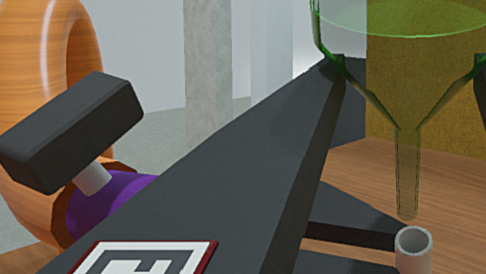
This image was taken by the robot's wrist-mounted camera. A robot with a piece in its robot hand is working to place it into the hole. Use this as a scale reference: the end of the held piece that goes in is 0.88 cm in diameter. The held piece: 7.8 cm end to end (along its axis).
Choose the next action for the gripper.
Swing the piece's rear end 6° nearer to the camera, pivoting on its leading end. Shift the piece 2.1 mm to the right and 3.5 mm nearer to the camera. Then guide it straight in.
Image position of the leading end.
[407, 212]
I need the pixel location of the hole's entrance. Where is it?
[413, 240]
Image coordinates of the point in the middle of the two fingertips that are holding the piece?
[409, 70]
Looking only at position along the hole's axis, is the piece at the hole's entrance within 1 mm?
no
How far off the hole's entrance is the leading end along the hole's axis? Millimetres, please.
9.8 mm
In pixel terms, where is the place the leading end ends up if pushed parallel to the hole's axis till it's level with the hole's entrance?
[407, 231]
